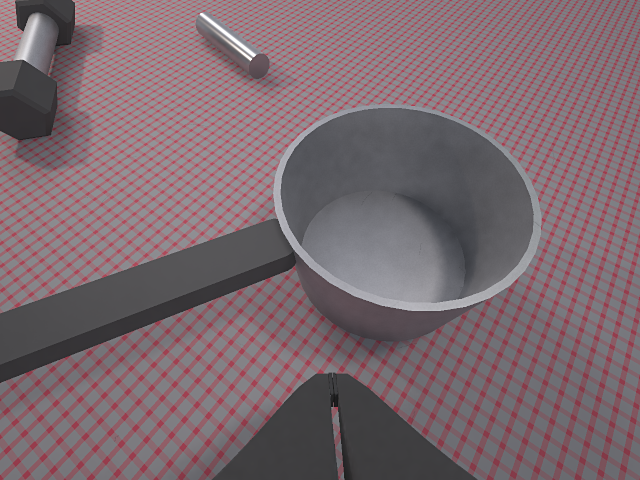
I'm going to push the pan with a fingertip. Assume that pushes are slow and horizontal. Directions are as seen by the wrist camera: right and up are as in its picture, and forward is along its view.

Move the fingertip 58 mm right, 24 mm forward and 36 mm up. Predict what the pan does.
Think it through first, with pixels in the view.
The push goes from (331, 378) to (460, 276).
In the view, it goes mostly right.
The center of mass is at (375, 237). Projected to the push's height, it's at (385, 201).
The push's line passes below the center of mass.
Pushing right, below the center of mass, turns it counterclockwise.
Answer: It slides, and turns counterclockwise by about 20° (seen from above).
